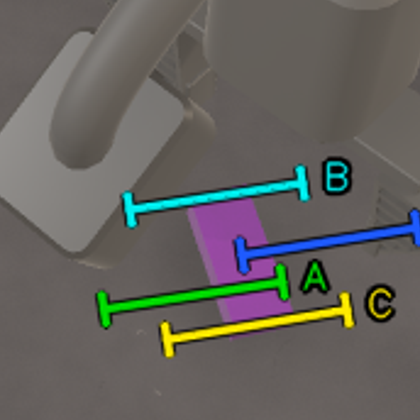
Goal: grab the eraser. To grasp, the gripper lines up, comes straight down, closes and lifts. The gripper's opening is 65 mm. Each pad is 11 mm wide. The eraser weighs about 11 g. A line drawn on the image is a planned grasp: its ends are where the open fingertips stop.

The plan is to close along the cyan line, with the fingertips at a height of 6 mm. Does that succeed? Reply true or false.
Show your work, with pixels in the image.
Open fingertips: [129, 209] and [302, 183]
Way in: clear.
The fingers overlap it by 6 mm from their tips.
Width at the pads: 21 mm
Once gripped, the pads press on it head-on.
Weight: about 11 g
Center of mass: [238, 261], 26 mm horizontally from the middle of where it's gripped
The pads can hold that.
Answer: true
